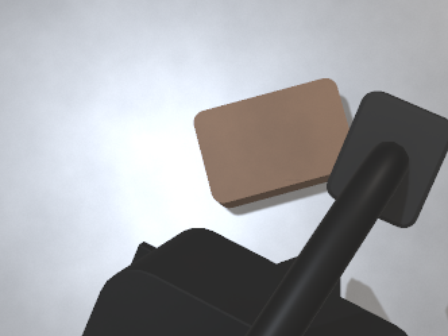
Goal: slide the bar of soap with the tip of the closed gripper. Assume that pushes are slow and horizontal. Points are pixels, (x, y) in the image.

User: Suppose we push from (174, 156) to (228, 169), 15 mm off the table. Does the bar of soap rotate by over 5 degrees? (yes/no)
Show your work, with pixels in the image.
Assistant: In the image, it goes mostly right.
The center of mass is at (276, 144).
The push's line passes below the center of mass.
Pushing right, below the center of mass, turns it counterclockwise.
Answer: yes
